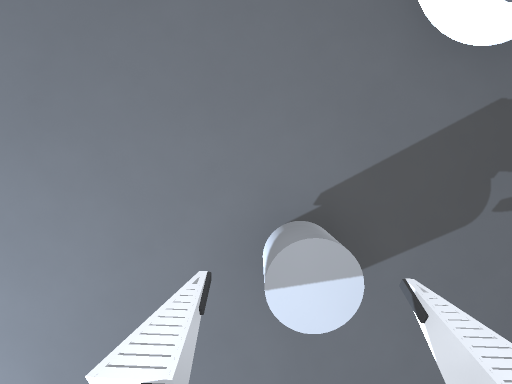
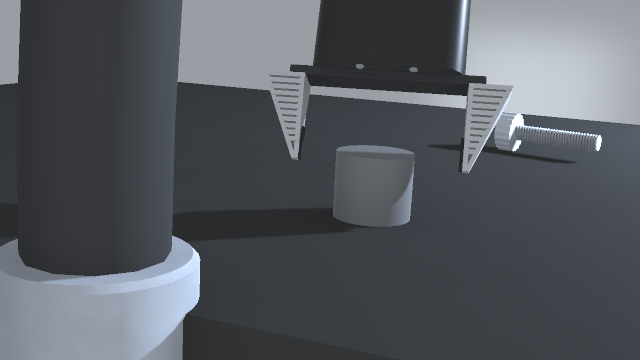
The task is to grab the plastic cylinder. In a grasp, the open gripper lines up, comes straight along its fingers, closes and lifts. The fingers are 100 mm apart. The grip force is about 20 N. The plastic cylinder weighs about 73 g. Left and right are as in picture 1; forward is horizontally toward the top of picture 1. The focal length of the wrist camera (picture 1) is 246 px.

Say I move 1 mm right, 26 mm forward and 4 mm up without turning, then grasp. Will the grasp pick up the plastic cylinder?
No.

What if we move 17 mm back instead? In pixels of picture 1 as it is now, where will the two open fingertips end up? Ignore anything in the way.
[212, 305] and [398, 312]

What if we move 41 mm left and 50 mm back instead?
[137, 363] and [319, 370]

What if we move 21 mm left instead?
[172, 274] and [360, 281]
